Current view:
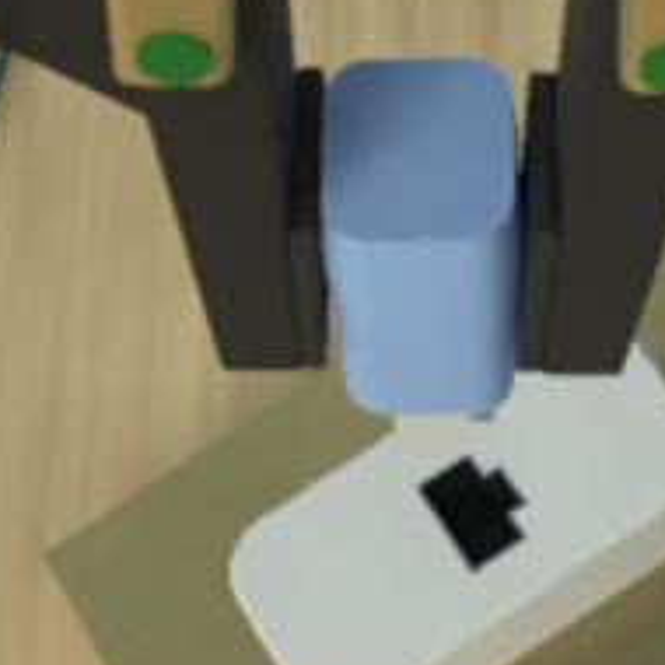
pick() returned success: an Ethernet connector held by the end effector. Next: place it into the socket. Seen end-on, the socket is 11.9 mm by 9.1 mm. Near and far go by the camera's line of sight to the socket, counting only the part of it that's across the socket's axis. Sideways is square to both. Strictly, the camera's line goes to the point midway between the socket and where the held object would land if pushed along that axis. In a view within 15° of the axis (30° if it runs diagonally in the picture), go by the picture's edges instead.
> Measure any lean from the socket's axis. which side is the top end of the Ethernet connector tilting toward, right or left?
right
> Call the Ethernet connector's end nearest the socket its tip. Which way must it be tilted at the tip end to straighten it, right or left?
right
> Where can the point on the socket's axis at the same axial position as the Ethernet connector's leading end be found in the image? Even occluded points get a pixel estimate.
(400, 377)
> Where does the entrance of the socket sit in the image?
(470, 512)
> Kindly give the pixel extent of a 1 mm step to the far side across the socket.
8.5
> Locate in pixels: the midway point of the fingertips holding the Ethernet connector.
(422, 293)
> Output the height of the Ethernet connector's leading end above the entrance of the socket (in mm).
43 mm
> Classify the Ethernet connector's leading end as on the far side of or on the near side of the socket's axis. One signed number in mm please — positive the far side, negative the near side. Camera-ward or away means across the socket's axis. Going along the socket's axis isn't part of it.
-3
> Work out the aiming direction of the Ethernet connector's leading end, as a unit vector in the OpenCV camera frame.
[0.03, 0.36, 0.93]
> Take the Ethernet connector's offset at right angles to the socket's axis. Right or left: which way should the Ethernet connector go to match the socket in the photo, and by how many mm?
Left, 2 mm
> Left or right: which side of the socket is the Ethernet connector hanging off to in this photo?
right
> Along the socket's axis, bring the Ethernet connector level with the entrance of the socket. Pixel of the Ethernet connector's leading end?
(499, 529)
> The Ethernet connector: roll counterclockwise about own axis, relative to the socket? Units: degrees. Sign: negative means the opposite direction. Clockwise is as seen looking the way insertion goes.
-32.3
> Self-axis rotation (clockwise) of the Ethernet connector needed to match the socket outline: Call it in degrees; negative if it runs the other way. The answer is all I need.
-32.3
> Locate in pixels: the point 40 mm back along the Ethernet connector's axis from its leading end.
(421, 200)
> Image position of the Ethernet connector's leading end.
(435, 396)
